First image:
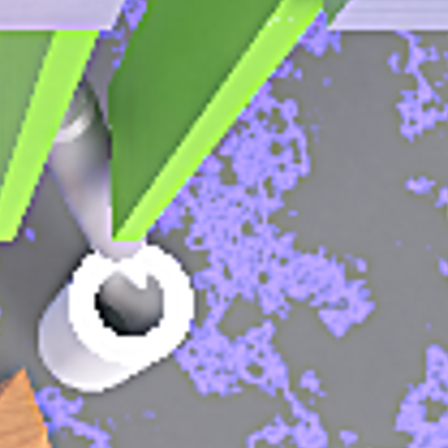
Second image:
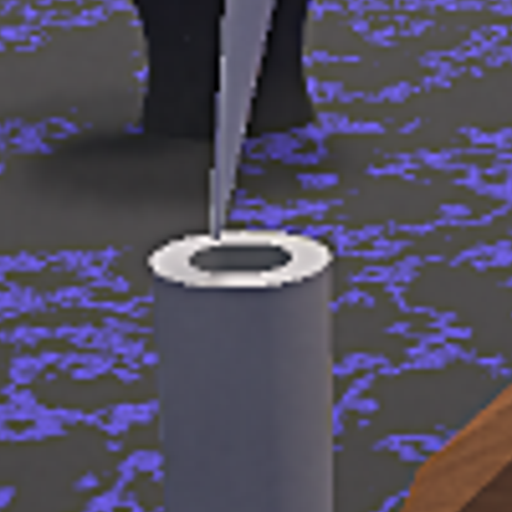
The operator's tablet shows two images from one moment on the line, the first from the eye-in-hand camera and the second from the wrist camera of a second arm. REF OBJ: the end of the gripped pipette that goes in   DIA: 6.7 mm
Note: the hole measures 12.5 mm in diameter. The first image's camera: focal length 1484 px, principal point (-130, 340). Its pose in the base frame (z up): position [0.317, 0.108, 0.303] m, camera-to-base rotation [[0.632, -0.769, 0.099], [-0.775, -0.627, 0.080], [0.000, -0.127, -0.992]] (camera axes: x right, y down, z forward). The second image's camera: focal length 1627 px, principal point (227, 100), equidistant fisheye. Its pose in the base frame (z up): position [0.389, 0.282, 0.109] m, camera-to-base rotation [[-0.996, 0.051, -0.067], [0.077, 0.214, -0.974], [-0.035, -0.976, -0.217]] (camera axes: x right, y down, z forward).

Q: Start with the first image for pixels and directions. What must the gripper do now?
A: Swing the gripped pipette's tail end 15 degrees right, pivoting on its tip. Move the gripped pipette 0.28 cm down in the image. Then guide it straight in.
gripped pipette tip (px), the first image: (140, 284)
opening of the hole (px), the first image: (130, 302)
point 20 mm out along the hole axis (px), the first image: (152, 284)
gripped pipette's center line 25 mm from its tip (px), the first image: (127, 255)
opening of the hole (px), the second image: (240, 258)
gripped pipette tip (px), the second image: (214, 237)
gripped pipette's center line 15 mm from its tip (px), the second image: (231, 123)
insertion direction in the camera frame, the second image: [0.04, 0.98, 0.22]
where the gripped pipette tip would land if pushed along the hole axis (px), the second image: (215, 261)
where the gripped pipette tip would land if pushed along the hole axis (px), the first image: (137, 287)
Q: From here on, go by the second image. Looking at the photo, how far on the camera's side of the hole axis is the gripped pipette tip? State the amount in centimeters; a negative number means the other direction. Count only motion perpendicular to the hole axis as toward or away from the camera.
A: 0.10
